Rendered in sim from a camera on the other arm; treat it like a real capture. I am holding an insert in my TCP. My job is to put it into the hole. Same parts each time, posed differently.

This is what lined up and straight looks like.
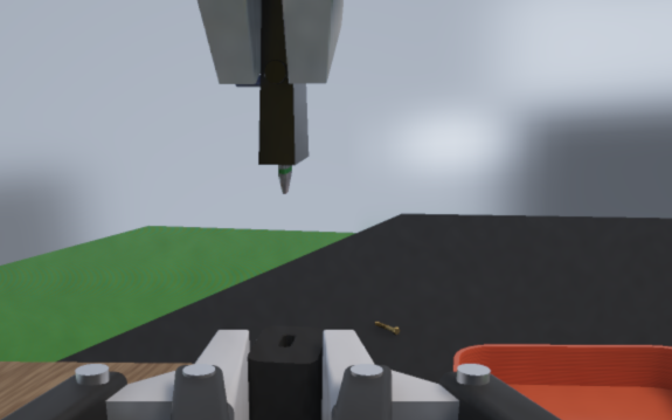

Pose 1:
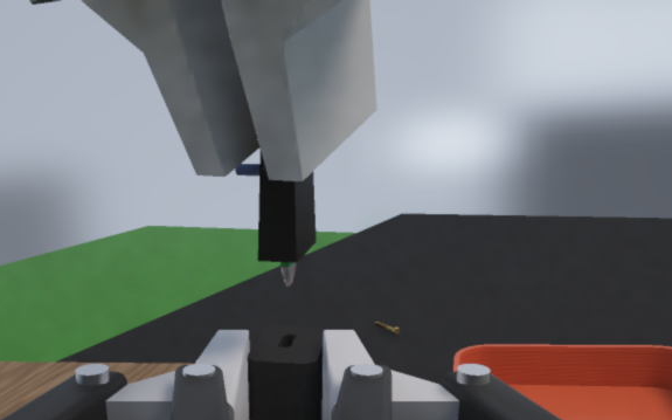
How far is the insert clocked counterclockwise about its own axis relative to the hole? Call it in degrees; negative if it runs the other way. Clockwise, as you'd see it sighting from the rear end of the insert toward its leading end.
-3.6

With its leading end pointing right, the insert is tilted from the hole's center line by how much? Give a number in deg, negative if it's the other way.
0.2

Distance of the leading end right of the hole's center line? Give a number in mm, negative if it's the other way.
0.5

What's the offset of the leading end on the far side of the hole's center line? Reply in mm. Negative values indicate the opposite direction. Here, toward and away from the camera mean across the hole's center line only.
-12.0
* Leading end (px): (289,283)

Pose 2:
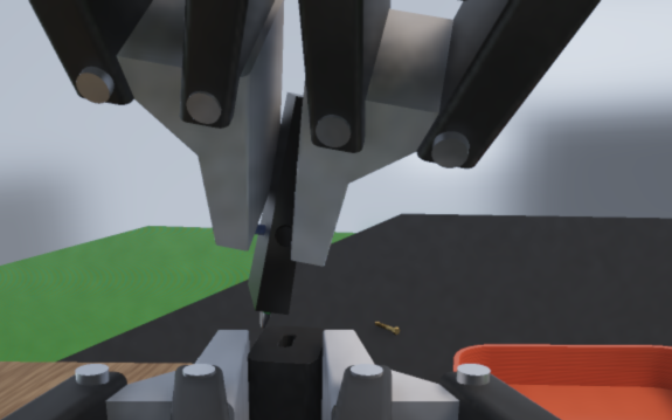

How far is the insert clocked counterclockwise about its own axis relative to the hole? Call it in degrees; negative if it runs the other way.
18.1

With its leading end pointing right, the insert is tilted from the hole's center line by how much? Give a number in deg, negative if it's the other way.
-10.6

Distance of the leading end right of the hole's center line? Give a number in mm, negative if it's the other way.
-4.5

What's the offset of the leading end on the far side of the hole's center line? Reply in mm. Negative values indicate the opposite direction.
1.9
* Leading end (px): (262,325)
